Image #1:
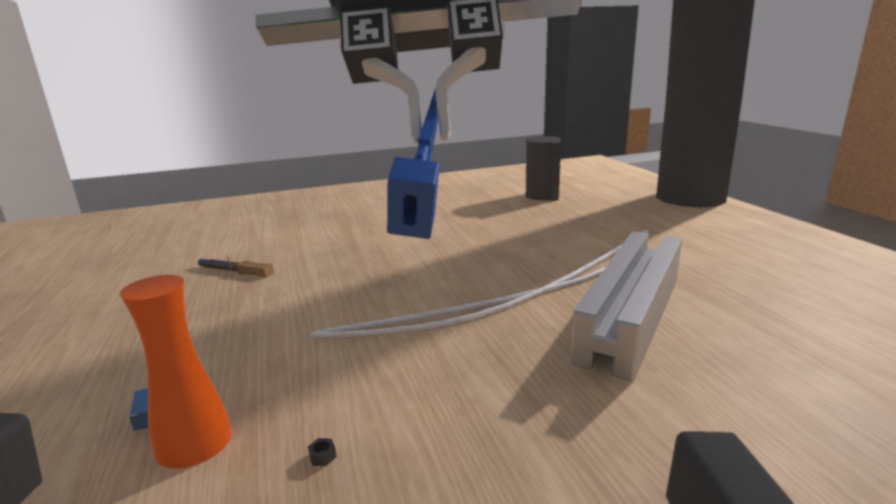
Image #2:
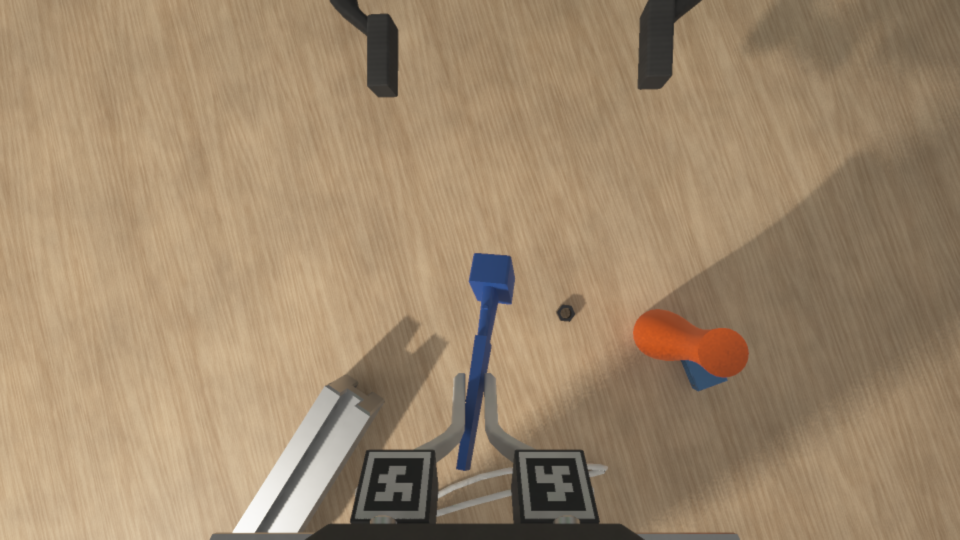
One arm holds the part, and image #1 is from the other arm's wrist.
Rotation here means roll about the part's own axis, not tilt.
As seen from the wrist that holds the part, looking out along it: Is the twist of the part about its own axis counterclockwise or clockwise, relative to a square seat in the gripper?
counterclockwise
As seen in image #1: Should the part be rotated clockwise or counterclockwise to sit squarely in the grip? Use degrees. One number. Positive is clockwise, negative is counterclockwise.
-9
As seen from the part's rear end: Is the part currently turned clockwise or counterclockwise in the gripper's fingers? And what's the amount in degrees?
counterclockwise, 9°
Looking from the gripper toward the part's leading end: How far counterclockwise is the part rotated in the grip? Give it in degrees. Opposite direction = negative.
9
